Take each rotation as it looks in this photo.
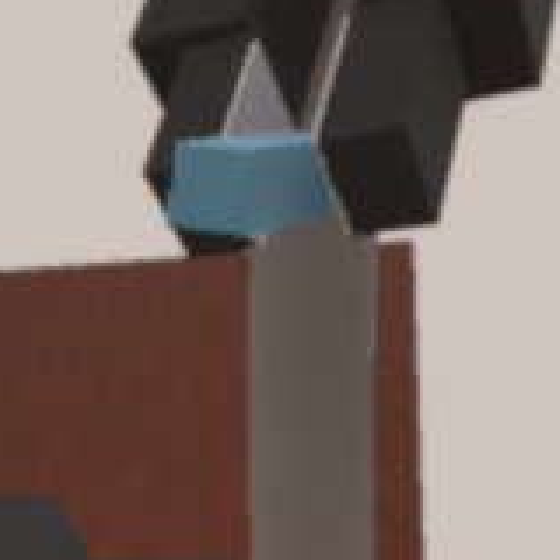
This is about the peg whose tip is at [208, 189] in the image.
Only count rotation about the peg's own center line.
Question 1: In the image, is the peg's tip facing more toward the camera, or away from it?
toward
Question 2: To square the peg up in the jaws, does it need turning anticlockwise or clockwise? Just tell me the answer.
anticlockwise
